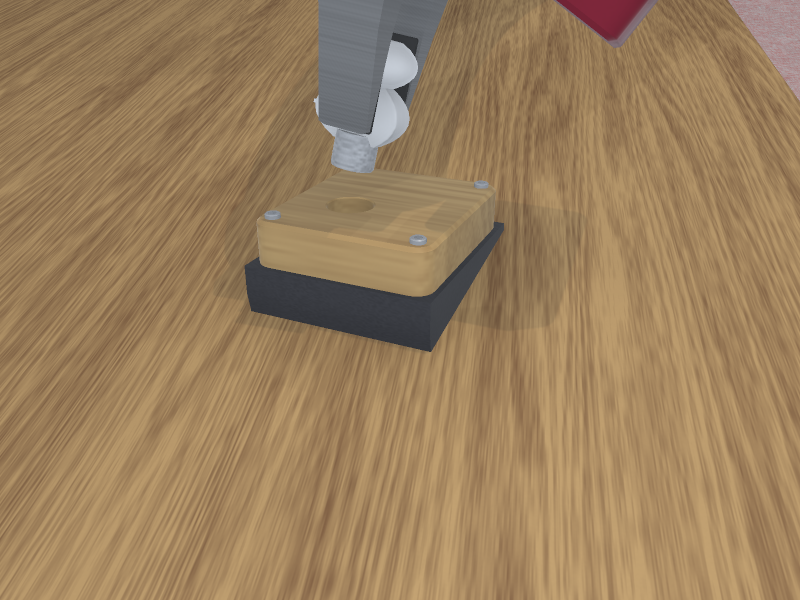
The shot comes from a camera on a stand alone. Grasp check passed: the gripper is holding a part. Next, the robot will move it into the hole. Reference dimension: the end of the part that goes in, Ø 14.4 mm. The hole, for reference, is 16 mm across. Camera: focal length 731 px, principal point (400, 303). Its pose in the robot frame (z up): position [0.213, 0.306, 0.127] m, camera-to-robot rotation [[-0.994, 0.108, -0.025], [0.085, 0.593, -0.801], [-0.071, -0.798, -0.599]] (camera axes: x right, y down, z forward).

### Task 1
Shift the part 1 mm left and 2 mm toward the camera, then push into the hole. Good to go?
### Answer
No. Swing the part's rear end 12 degrees left and 5 degrees toward the camera, pivoting on its tip. Then make that move, and slide it straight in.
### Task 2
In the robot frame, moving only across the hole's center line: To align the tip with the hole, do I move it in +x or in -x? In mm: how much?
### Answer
+x, 1 mm
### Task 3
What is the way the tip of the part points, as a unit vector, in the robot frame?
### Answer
[0.30, 0.24, -0.92]
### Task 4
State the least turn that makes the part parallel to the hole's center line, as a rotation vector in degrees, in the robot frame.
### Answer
[-4, 12, 2]
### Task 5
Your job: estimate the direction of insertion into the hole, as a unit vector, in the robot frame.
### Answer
[0.09, 0.17, -0.98]
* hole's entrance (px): (350, 204)
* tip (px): (351, 167)
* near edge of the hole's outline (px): (350, 212)
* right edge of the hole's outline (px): (374, 204)
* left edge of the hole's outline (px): (326, 205)
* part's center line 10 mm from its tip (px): (357, 137)
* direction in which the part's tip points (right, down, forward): [-0.21, 0.91, 0.36]
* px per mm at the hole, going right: 3.0
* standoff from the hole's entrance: 12 mm
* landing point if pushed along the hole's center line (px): (352, 202)
